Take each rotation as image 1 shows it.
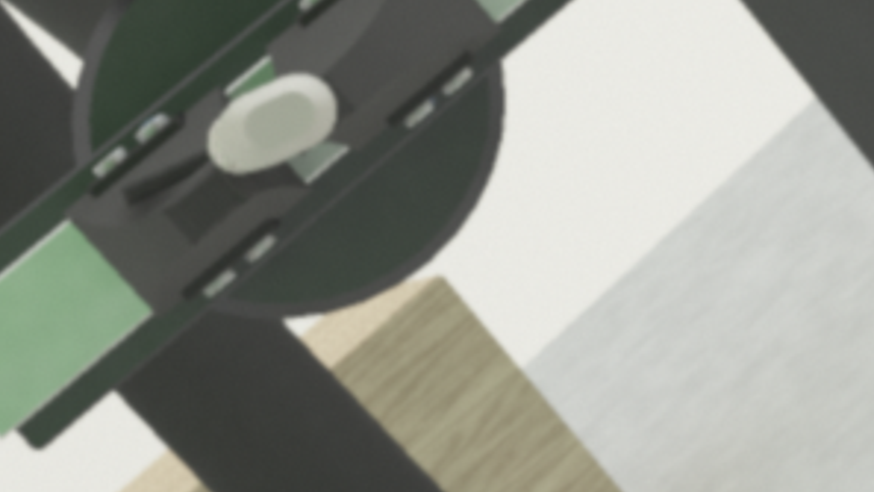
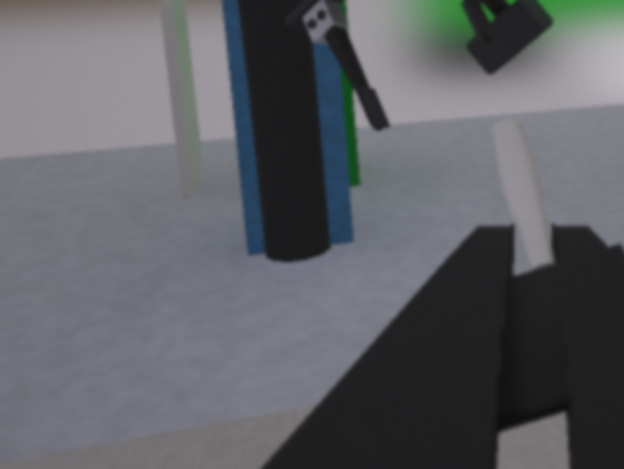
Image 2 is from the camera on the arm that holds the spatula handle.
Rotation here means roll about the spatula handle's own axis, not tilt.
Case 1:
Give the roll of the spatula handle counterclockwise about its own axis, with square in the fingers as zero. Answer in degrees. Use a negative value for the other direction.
-16
